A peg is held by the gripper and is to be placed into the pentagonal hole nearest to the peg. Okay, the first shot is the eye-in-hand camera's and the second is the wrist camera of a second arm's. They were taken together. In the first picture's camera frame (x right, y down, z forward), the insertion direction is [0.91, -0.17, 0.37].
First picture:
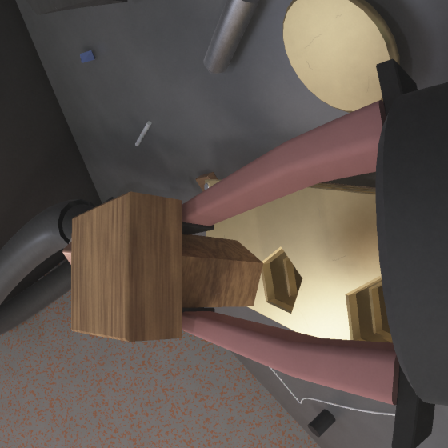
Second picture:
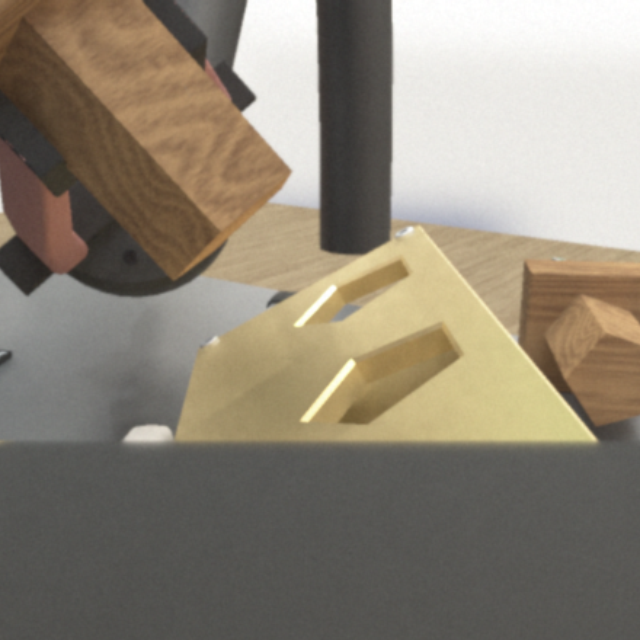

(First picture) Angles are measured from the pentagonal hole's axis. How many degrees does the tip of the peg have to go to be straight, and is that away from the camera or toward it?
13.2°, toward the camera
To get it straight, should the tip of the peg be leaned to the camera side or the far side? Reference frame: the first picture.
Lean it 13.2° to the camera side.
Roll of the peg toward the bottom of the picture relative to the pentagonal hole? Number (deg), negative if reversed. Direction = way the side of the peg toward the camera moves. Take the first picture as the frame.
-15.4
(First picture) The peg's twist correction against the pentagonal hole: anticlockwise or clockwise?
The twist correction is clockwise.
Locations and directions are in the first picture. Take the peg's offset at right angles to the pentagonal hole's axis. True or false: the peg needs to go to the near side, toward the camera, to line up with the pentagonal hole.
False
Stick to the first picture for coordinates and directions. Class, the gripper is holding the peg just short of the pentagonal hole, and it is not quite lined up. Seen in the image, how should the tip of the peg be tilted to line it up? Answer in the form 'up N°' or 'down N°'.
up 8.6°
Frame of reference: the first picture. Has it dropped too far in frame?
No
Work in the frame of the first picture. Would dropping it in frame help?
Yes
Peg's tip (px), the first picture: [237, 276]
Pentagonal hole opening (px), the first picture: [279, 281]
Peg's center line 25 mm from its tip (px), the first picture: [198, 274]
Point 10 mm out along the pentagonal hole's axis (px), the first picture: [266, 283]
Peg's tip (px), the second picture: [237, 224]
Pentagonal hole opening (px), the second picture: [384, 374]
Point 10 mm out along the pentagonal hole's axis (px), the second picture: [361, 335]
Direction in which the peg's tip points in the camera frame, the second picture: [0.66, 0.73, 0.16]
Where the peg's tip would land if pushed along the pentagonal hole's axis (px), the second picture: [330, 377]
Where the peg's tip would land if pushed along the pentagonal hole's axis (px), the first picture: [298, 266]
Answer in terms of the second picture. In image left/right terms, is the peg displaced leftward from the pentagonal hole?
Yes
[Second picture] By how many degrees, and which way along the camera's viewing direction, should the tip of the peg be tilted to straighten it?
10.7° away from the camera
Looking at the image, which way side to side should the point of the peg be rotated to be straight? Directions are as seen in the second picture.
Left
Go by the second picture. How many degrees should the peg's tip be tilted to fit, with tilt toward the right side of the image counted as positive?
-11.5°
